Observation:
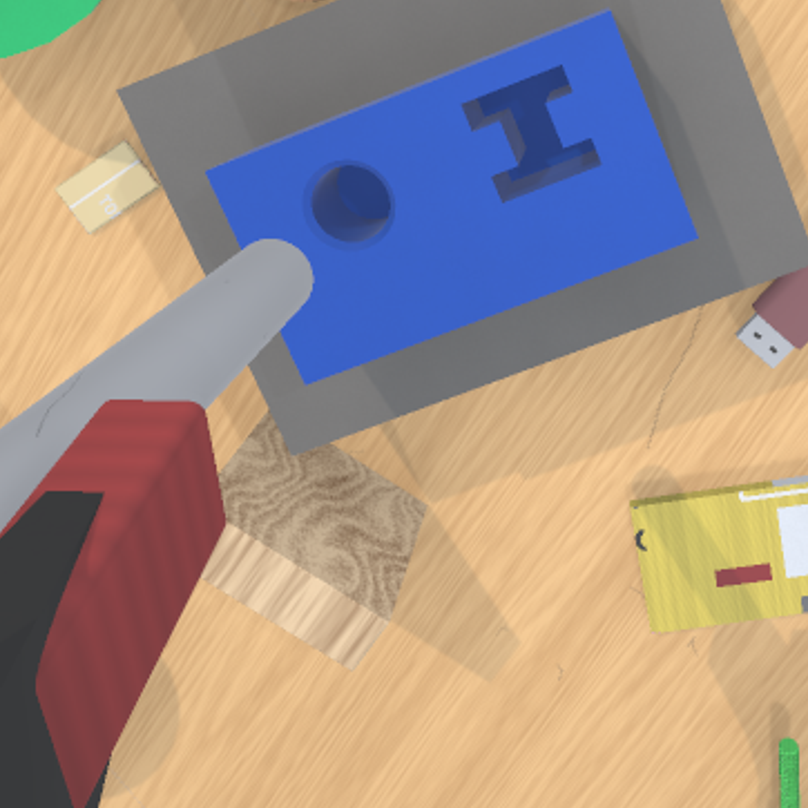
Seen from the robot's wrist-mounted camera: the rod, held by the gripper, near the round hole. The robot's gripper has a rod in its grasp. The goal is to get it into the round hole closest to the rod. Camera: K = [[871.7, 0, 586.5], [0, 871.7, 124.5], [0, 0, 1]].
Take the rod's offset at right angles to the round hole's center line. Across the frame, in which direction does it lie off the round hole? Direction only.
right

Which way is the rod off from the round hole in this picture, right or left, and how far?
Right, 0.8 mm
